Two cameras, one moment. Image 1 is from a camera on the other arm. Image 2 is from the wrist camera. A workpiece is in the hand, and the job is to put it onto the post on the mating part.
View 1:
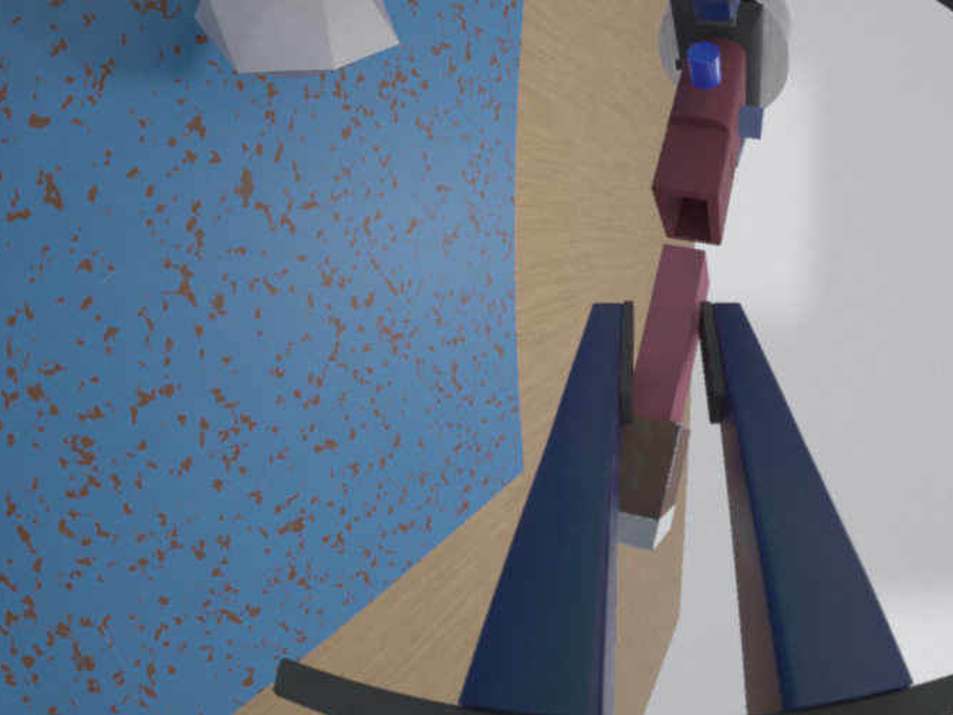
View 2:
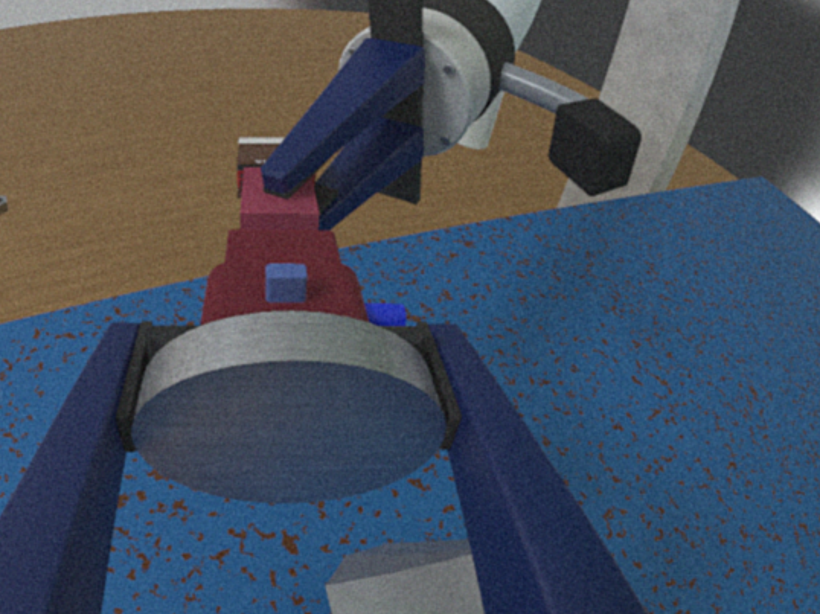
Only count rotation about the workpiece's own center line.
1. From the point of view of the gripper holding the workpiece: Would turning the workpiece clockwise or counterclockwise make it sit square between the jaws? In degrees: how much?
0 degrees
